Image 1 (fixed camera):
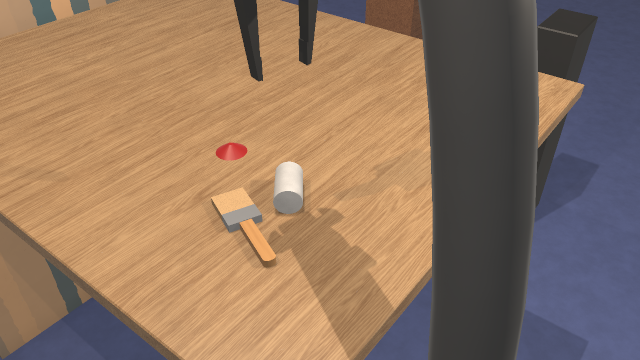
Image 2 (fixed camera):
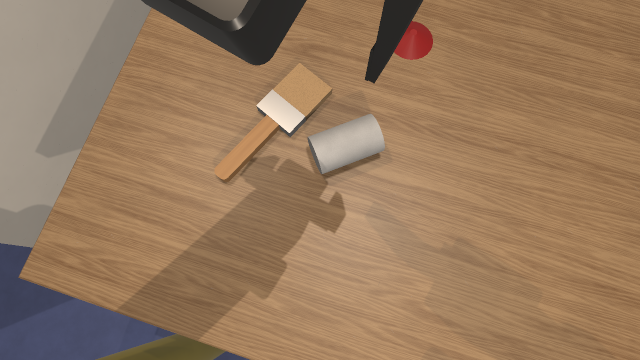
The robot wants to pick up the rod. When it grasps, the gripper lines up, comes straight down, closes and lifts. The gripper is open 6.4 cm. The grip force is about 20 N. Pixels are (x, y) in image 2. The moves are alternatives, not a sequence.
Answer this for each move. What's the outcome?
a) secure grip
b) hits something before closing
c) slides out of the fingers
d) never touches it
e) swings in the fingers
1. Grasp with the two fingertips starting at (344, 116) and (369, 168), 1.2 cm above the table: a
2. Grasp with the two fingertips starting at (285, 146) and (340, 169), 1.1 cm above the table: b
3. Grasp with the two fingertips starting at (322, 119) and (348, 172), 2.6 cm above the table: a
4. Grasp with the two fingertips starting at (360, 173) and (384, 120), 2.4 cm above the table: c
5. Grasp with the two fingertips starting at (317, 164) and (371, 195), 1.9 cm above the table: b
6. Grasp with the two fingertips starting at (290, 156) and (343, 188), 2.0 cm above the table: c
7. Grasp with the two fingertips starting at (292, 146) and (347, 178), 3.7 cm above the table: c
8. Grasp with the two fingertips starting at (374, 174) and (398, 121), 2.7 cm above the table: c
